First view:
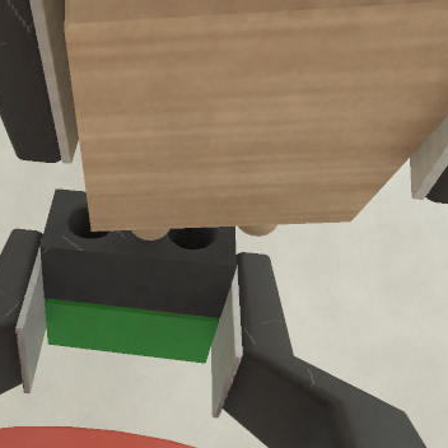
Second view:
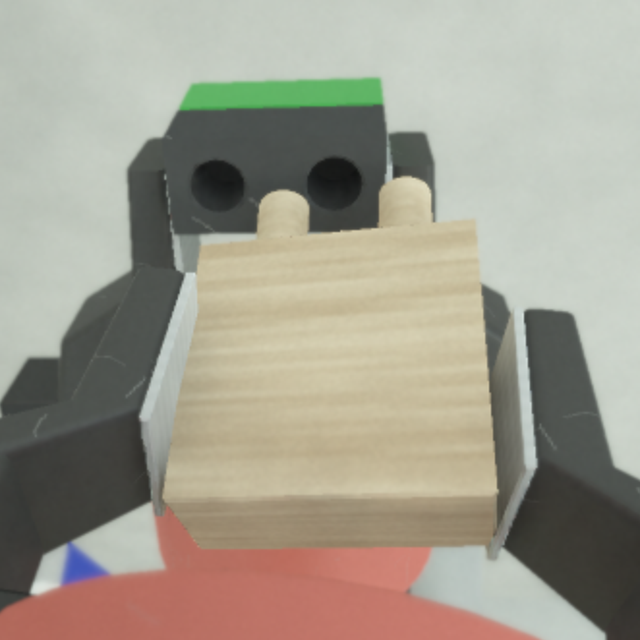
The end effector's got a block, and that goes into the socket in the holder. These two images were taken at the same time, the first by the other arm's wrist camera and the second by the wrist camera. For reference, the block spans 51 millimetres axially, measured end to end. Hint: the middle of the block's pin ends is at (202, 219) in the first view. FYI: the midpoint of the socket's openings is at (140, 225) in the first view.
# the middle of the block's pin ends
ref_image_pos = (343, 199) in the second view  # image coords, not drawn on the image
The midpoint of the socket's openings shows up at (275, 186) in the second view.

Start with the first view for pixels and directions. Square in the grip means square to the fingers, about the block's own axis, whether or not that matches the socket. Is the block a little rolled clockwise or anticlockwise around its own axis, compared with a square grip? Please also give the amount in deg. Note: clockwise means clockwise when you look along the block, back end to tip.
anticlockwise, 11.8°

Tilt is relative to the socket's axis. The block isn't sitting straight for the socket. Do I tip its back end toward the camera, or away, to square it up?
Away

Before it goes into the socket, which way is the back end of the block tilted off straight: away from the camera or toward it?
The back end is tilted 22.5° toward the camera.

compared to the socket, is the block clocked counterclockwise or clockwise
counterclockwise
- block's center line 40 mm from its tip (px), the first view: (259, 40)
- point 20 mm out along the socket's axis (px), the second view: (264, 246)
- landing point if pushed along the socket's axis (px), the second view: (343, 190)
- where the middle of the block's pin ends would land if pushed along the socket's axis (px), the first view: (199, 234)

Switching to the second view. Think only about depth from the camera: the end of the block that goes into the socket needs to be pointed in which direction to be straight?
Away from the camera

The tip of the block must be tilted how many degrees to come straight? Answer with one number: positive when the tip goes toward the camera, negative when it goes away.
-22.4°
